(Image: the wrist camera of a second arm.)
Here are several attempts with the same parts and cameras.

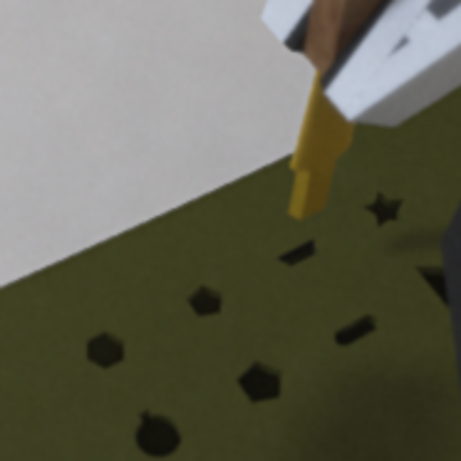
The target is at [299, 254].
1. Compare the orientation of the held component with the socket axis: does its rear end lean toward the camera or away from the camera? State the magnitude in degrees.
0°
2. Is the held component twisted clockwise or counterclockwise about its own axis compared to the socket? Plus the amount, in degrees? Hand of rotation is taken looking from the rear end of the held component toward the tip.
0°
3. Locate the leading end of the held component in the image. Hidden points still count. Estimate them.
[309, 210]

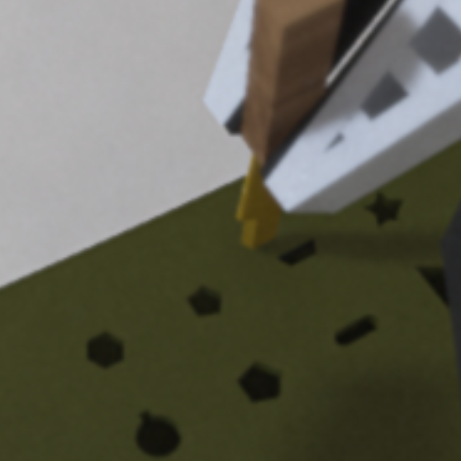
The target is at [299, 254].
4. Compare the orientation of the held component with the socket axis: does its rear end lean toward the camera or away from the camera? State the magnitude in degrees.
toward, 10°
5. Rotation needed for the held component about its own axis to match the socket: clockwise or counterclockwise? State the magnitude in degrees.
0°
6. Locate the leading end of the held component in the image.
[261, 239]

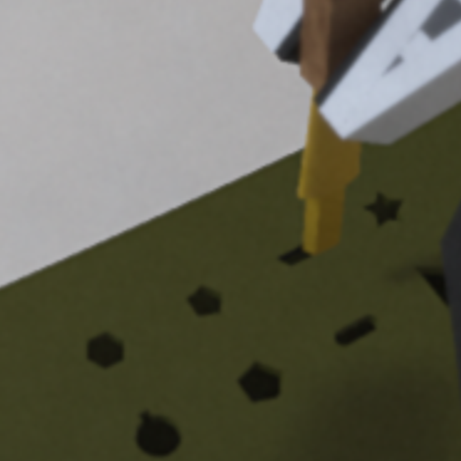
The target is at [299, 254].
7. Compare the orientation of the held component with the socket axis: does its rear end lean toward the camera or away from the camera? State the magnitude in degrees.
away, 5°
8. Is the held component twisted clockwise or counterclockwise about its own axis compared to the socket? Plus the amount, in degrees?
clockwise, 1°
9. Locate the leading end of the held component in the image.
[323, 245]

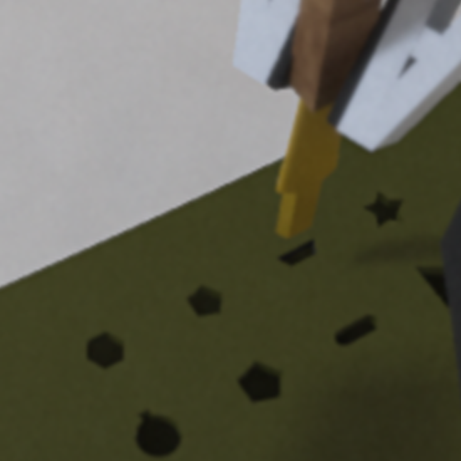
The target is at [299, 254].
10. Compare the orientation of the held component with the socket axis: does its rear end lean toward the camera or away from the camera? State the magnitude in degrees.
toward, 1°
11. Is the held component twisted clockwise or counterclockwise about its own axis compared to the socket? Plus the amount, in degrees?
counterclockwise, 1°
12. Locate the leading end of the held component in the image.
[296, 228]

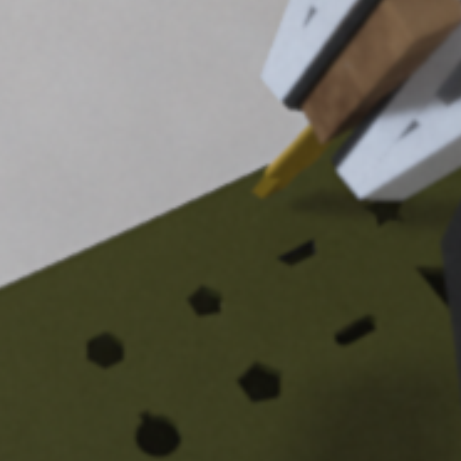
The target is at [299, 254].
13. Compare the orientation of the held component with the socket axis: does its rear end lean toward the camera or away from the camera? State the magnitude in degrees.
toward, 16°
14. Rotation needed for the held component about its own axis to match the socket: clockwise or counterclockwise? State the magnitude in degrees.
0°
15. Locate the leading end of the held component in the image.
[270, 188]

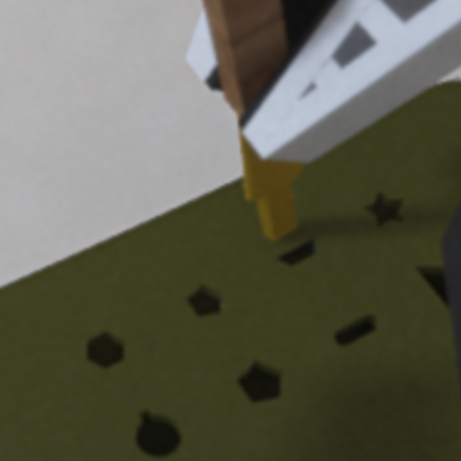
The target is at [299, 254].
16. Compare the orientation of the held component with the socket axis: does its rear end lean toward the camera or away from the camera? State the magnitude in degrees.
toward, 3°
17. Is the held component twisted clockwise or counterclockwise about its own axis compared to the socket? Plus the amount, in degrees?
0°
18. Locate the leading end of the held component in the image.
[283, 230]
